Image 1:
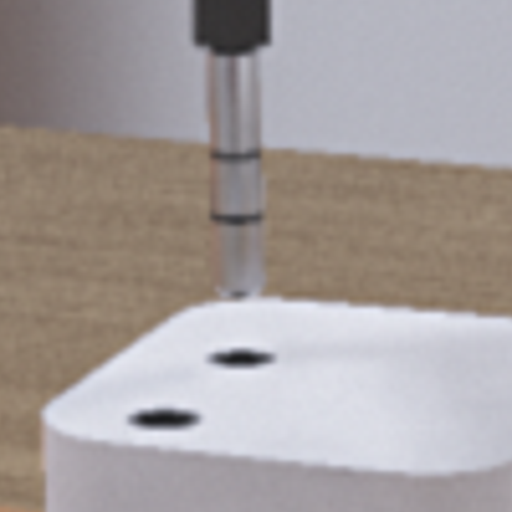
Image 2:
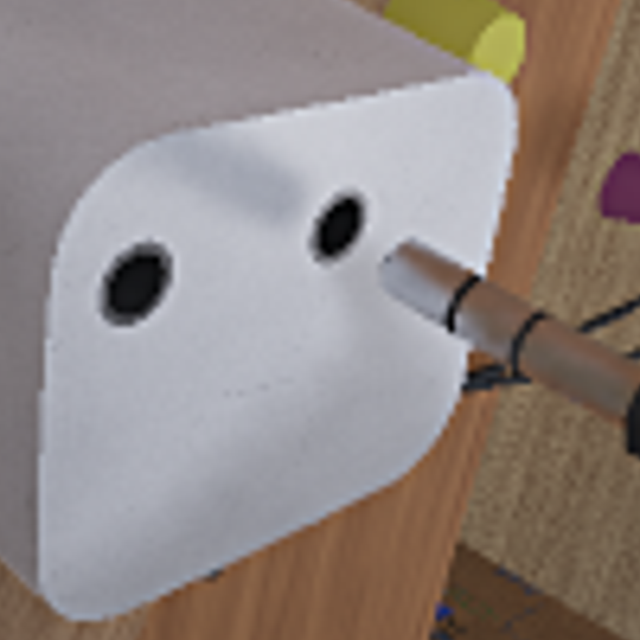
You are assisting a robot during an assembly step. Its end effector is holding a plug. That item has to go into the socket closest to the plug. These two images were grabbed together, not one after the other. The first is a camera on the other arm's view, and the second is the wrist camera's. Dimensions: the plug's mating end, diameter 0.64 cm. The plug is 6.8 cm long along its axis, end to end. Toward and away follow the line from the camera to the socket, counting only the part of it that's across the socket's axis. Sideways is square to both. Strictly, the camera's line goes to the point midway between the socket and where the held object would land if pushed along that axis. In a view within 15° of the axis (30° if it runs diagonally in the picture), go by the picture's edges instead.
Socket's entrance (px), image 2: (338, 227)
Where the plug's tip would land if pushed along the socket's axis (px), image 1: (240, 358)
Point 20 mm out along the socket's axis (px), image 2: (494, 320)
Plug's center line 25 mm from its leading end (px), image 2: (606, 382)
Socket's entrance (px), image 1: (241, 358)
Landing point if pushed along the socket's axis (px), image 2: (338, 227)
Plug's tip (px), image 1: (239, 293)
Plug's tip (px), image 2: (395, 262)
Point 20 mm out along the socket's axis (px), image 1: (236, 191)
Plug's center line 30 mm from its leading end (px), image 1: (232, 44)

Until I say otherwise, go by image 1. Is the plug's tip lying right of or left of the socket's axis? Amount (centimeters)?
0.0 cm
